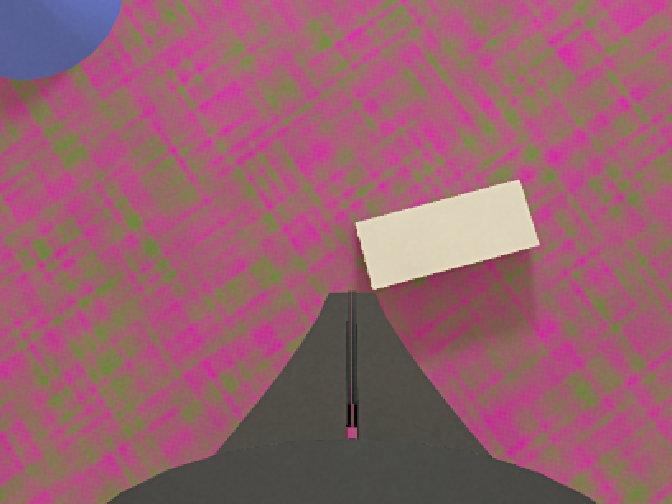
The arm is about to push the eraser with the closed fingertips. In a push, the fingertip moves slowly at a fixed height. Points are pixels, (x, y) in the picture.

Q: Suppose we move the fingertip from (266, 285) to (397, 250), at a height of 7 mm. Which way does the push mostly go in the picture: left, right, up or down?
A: right

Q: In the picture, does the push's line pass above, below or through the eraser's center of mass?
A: Through it

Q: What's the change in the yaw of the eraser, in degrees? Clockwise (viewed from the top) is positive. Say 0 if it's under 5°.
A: 0
